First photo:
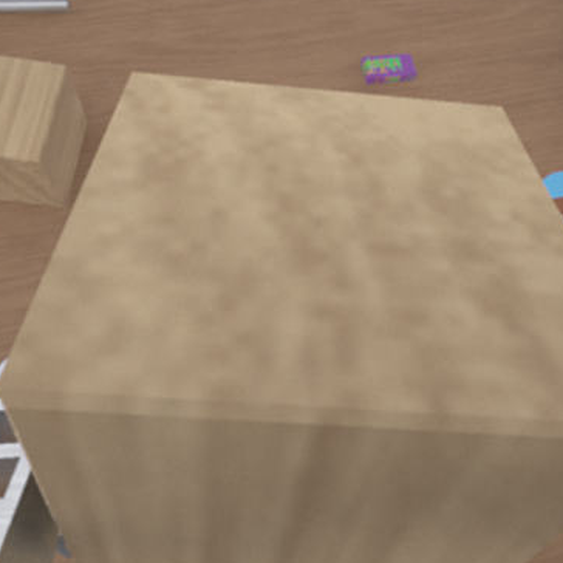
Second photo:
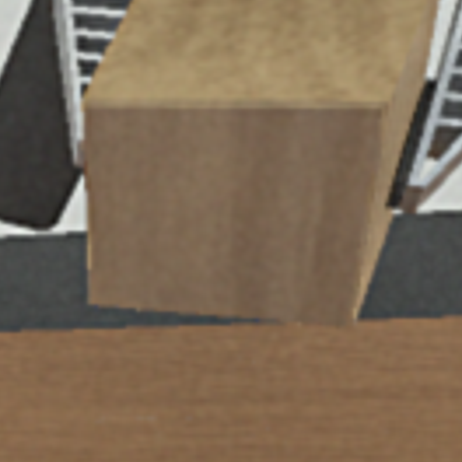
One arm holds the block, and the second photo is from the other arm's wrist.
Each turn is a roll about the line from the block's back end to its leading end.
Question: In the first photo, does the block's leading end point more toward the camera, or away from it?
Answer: Away

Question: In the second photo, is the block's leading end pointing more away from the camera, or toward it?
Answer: Toward

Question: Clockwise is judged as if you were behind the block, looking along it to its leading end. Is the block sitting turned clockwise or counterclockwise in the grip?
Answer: Clockwise

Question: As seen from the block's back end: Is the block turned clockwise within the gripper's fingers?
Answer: Yes

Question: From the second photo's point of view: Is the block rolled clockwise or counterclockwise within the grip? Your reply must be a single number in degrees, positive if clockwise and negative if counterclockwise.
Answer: -10
